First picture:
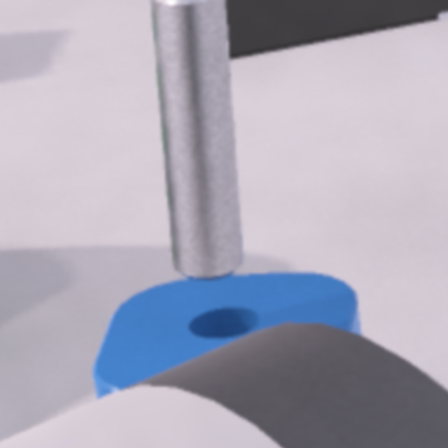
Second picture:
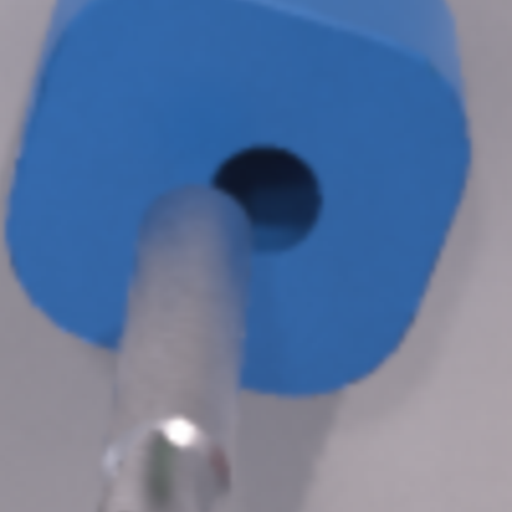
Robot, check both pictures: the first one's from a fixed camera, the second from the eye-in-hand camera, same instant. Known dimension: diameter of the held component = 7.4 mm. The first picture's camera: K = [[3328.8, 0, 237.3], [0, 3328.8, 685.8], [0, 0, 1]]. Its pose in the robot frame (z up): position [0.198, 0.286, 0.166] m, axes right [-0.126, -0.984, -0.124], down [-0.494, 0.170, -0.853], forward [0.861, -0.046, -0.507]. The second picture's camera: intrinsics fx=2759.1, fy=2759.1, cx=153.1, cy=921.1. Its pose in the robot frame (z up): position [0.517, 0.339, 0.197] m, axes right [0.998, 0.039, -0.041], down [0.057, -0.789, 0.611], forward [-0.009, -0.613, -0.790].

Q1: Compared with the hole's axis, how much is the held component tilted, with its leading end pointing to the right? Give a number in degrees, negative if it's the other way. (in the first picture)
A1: -3
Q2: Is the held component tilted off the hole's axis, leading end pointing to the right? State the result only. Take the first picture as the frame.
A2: No
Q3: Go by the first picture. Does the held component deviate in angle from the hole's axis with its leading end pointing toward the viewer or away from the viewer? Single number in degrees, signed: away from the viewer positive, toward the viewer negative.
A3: 1
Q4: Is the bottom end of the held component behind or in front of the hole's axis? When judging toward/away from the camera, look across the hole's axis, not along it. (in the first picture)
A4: In front
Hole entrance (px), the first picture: [224, 322]
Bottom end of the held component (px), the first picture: [208, 268]
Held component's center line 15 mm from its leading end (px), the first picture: [198, 132]
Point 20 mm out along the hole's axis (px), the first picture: [199, 145]
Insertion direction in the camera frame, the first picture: [0.12, 0.85, 0.51]
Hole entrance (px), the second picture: [264, 200]
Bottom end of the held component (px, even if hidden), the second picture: [196, 233]
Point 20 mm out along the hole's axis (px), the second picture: [261, 332]
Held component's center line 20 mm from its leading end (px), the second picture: [176, 389]
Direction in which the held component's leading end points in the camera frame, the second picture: [0.07, -0.65, 0.76]
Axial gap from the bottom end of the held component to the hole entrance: 8 mm
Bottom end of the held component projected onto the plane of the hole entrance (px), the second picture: [199, 181]
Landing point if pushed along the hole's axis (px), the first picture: [219, 341]
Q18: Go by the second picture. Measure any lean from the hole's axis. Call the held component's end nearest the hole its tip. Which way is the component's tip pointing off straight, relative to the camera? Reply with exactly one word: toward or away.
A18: toward
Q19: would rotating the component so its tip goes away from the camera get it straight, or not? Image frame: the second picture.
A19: yes
